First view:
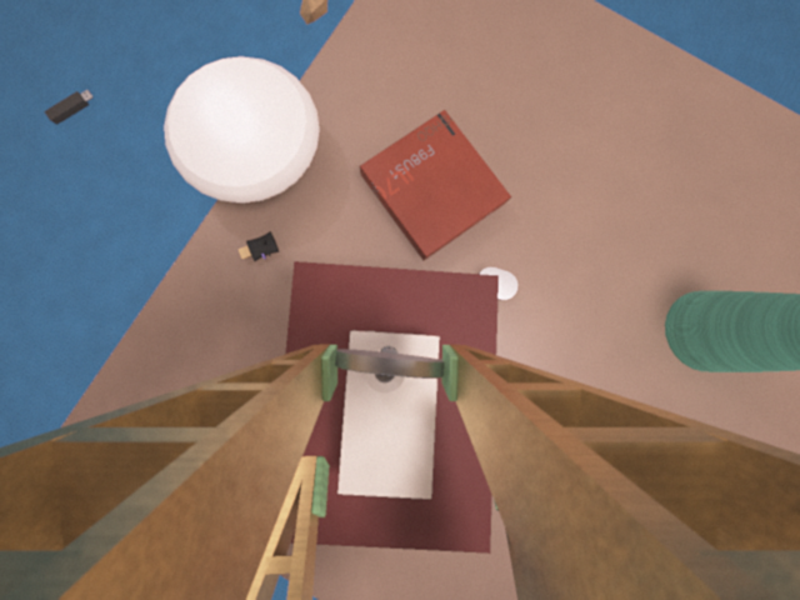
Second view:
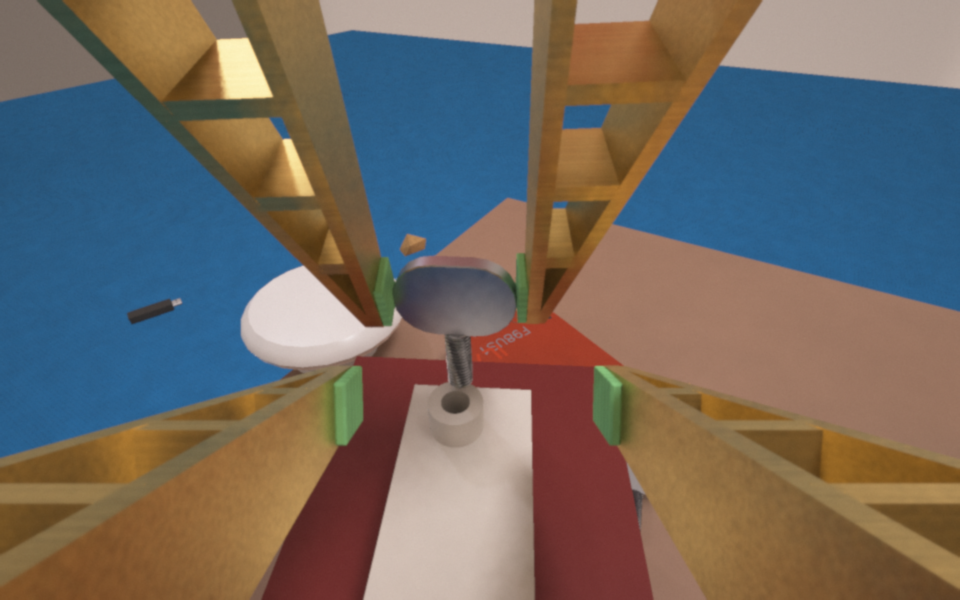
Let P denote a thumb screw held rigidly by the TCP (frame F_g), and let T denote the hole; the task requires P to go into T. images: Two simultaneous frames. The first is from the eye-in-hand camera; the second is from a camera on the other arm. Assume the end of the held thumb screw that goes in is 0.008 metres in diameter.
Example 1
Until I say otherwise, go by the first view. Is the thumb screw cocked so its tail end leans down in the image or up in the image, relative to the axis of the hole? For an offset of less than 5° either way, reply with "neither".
neither
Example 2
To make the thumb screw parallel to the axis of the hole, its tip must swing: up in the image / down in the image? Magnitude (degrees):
0°
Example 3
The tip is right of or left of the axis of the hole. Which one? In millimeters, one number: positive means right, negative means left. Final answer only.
1
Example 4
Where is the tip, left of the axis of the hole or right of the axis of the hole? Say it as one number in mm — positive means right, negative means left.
1
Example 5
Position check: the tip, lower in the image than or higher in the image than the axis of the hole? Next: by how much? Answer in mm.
Higher, 7 mm
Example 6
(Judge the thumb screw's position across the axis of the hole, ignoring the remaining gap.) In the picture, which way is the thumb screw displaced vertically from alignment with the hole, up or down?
Up
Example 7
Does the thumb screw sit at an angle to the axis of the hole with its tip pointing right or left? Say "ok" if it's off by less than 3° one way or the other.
ok
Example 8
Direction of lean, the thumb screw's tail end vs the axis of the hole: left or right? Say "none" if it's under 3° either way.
none
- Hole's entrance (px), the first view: (385, 371)
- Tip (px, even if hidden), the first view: (388, 355)
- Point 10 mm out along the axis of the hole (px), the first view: (385, 375)
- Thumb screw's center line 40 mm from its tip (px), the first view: (390, 365)
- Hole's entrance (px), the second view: (455, 402)
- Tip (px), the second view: (460, 379)
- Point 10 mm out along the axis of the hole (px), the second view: (454, 380)
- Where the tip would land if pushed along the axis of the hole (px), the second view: (460, 384)
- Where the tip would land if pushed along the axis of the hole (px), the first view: (388, 354)
